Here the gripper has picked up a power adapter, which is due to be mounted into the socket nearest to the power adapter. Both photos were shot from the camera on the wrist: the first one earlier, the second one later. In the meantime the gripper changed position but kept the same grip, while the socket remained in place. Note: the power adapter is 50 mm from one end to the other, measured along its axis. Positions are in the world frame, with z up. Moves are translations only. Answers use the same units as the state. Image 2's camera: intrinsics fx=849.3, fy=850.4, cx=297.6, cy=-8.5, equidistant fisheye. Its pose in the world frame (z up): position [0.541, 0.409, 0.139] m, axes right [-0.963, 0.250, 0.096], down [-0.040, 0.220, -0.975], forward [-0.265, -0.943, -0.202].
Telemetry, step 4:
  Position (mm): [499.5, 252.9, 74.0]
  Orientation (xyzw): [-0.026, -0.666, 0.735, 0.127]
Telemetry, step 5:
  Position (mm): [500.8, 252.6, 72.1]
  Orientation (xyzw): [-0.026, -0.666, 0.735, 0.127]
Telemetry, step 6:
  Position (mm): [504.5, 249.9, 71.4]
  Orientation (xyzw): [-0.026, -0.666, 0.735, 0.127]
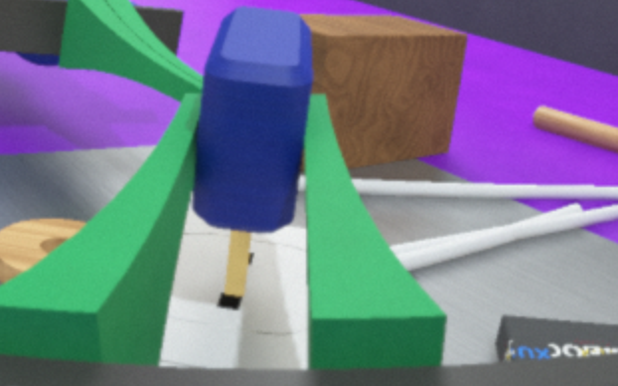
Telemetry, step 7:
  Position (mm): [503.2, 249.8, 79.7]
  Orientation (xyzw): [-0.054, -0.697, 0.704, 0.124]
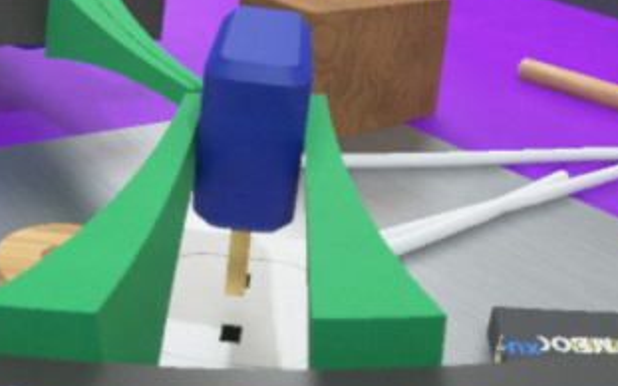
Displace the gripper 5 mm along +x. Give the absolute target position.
[508.2, 249.8, 79.7]
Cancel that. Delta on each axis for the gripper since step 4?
[3.7, -3.1, 5.7]
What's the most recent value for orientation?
[-0.054, -0.697, 0.704, 0.124]
